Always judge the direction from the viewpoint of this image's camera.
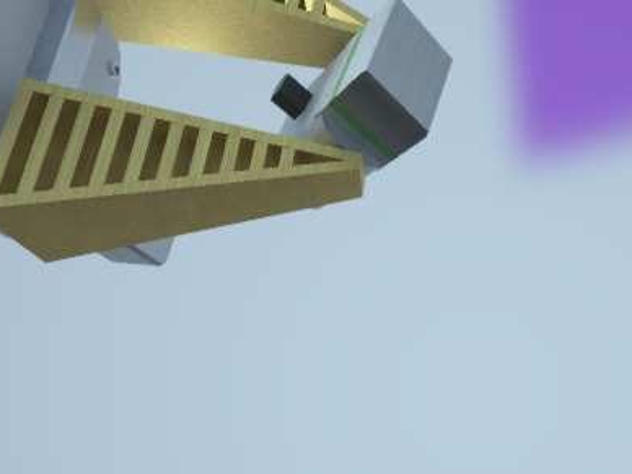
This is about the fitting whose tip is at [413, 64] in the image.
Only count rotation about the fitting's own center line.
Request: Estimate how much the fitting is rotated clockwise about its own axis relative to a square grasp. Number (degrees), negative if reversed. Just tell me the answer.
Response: 10
